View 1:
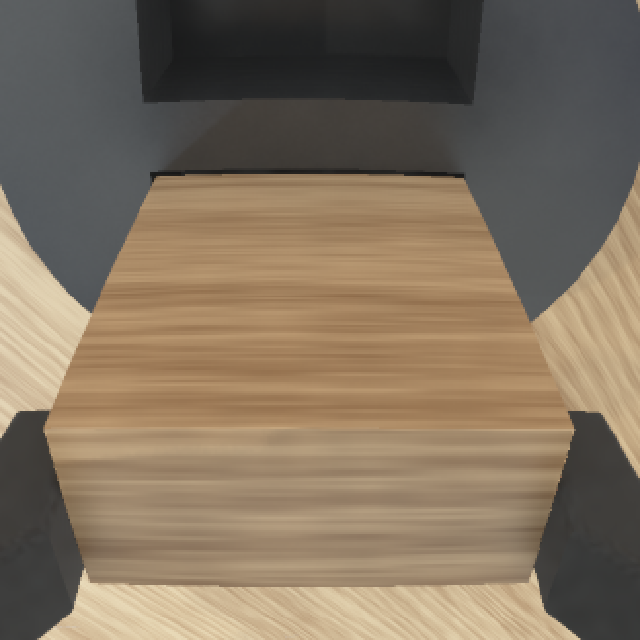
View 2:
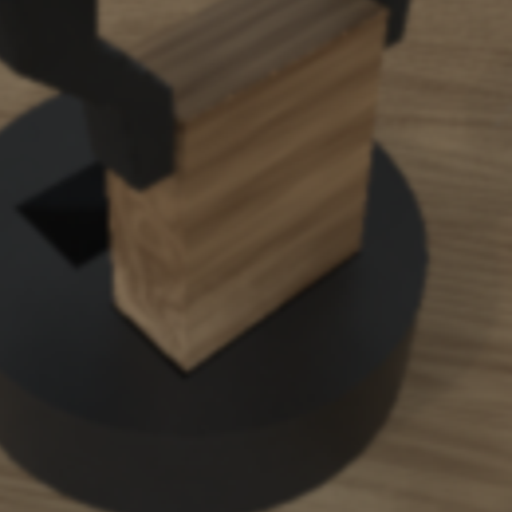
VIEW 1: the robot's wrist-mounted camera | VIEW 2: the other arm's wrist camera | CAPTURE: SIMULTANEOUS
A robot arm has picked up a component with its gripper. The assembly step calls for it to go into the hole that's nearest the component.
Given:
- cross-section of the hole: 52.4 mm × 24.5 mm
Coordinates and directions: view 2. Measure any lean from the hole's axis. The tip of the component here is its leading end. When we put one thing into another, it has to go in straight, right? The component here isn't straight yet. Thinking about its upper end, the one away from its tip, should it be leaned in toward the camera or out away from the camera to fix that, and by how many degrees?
In toward the camera, 2 degrees.
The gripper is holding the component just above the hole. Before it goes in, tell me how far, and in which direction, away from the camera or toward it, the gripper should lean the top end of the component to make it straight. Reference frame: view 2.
2 degrees, toward the camera
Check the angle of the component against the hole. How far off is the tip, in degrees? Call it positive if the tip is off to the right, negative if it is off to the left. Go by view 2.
+2°
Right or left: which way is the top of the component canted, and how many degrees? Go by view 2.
Left, 2 degrees
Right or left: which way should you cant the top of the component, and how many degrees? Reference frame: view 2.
Right, 2 degrees
